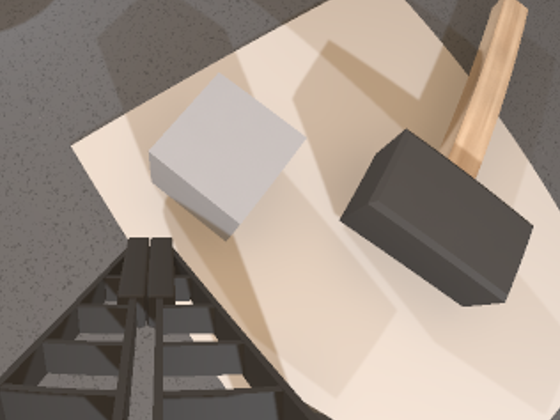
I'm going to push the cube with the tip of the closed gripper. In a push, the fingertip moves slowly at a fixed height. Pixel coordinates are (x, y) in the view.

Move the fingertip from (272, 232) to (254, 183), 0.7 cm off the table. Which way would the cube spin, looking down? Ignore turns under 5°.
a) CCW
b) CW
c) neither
a
